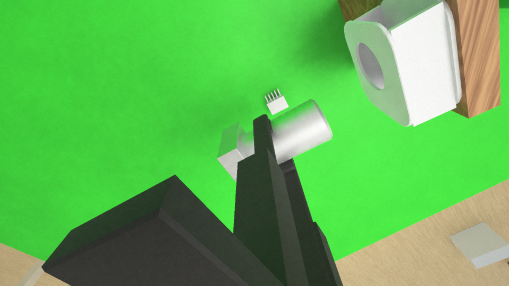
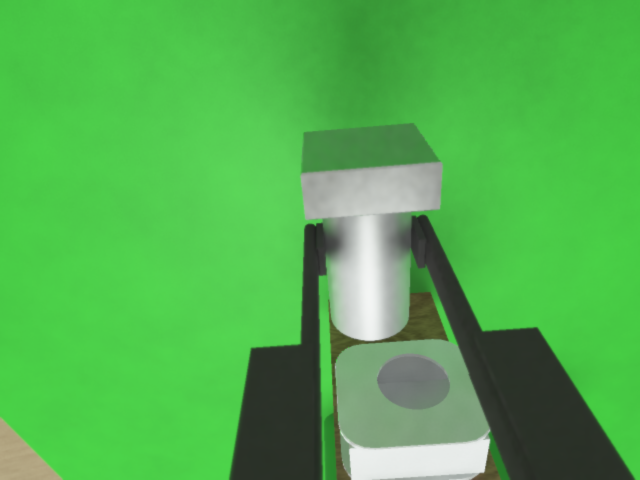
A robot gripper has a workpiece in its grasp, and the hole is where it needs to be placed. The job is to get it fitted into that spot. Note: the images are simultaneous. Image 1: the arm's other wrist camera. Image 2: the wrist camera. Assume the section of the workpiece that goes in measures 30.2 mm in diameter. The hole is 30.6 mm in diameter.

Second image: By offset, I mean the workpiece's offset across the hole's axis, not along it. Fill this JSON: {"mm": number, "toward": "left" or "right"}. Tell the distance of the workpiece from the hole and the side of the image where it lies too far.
{"mm": 17.6, "toward": "left"}

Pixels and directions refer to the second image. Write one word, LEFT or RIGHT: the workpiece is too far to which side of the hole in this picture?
LEFT
